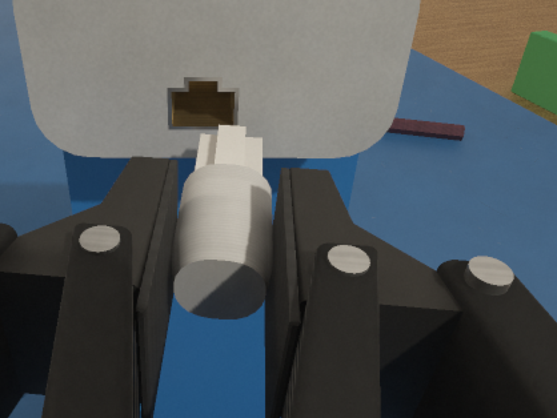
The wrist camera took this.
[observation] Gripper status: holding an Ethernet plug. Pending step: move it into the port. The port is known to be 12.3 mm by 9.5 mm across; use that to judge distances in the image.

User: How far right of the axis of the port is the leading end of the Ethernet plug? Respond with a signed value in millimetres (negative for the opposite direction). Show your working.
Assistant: Tip at (230, 150), port at (202, 109)
Gap along the axis ≈ 6.7 mm
Pushed straight in, it lands at (228, 134)
Its miss has a component of 24.7 px right
Scale that way ≈ 5.02 px/mm
Offset = 24.7 / 5.02 = 4.9 mm
Answer: 4.9

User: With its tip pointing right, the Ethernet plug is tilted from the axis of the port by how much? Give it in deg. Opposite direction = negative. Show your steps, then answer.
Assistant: Tip at (230, 150)
30 mm back along its center line: (222, 254)
If it were straight, that would be at (239, 246)
The difference has a component of 17.3 px left
At about 6.72 px/mm, that's 17.3 / 6.72 = 2.6 mm
Its rear end leans asin(2.6 / 30) = 5° that way, so its tip points right
Answer: 5

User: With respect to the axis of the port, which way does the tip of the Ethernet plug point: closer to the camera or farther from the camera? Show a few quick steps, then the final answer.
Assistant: If it were straight, the Ethernet plug would be seen about 28° from end-on
It's seen about 32° from end-on
Its rear end leans 32 - 28 = 4° farther from the camera, so its tip points closer to the camera
Answer: Closer

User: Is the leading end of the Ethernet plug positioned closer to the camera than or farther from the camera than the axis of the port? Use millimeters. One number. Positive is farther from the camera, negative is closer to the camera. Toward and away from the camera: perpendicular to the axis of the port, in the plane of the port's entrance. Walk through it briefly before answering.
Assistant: Tip at (230, 150), port at (202, 109)
Gap along the axis ≈ 6.7 mm
Pushed straight in, it lands at (228, 134)
Its miss has a component of 26.6 px farther from the camera
Scale that way ≈ 4.59 px/mm
Offset = 26.6 / 4.59 = 5.8 mm
Answer: 5.8
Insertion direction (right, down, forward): [0.01, -0.57, 0.82]
